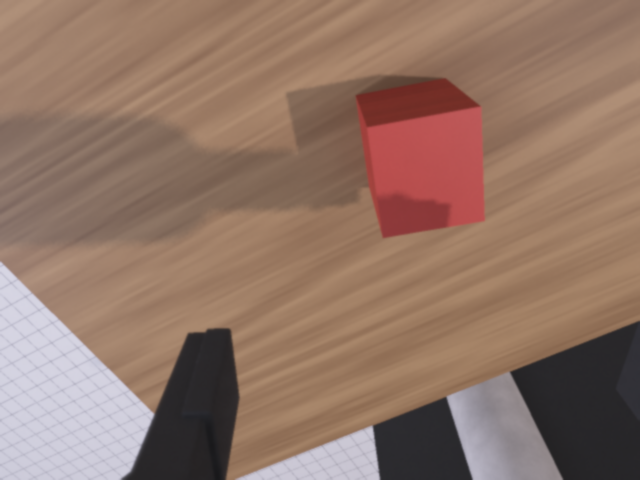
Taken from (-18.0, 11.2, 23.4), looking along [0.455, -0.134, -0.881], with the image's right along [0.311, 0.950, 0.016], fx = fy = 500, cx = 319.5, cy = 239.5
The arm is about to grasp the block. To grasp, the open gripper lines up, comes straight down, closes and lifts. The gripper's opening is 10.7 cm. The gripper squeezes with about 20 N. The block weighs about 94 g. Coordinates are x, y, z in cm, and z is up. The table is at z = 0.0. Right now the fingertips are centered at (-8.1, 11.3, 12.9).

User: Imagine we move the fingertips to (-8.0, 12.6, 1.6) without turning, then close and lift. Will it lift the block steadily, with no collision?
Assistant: Yes.

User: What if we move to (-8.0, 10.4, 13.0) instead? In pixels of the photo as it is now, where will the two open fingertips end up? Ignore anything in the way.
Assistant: (204, 378) and (593, 368)

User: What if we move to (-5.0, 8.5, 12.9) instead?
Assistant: (188, 459) and (534, 450)

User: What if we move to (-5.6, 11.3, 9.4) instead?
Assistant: (275, 345) and (574, 338)

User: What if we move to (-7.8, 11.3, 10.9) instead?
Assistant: (247, 326) and (591, 318)

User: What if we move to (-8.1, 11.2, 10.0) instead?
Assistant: (244, 304) and (574, 295)

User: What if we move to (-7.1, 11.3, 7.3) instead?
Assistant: (265, 280) and (545, 273)
